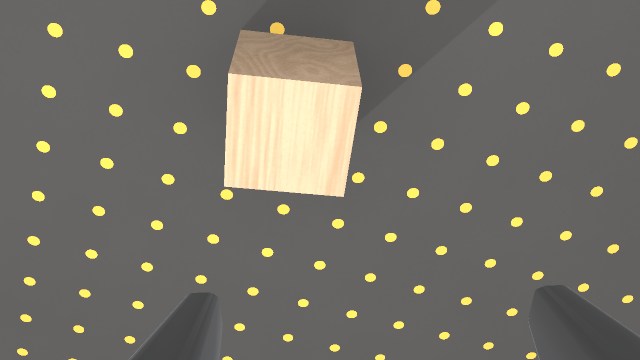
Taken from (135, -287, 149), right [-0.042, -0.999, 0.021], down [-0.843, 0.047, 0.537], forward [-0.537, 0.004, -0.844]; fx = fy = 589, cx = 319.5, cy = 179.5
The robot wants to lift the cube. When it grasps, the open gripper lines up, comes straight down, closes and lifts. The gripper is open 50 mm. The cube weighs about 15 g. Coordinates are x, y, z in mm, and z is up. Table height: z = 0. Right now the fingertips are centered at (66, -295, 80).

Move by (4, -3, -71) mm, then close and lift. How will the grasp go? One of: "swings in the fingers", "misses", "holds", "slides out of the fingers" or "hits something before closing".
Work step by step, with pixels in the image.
Open fingertips: (263, 99) and (457, 95)
Their height above the table: 9 mm
Way in: a finger hits the cube at (243, 121).
Answer: hits something before closing

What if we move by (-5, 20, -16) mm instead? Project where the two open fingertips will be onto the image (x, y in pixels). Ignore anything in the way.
(128, 276) and (394, 271)

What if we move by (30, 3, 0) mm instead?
(167, 149) and (541, 143)

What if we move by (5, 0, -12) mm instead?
(225, 242) and (513, 236)

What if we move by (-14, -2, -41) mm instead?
(260, 226) and (474, 222)

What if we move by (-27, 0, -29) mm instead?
(251, 303) and (472, 298)
